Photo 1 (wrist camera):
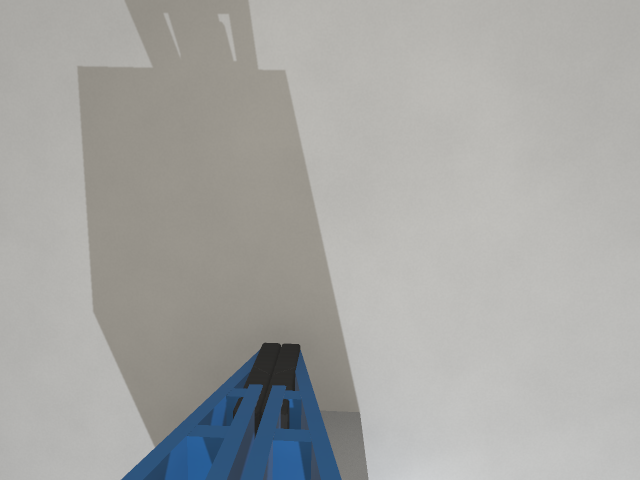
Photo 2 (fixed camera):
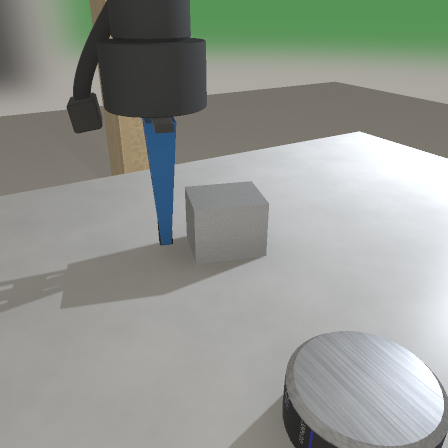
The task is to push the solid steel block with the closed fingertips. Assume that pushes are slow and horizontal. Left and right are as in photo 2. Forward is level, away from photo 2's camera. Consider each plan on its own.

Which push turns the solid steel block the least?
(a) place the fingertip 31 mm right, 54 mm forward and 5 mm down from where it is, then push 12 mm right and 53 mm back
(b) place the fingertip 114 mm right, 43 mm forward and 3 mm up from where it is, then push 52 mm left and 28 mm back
(b)
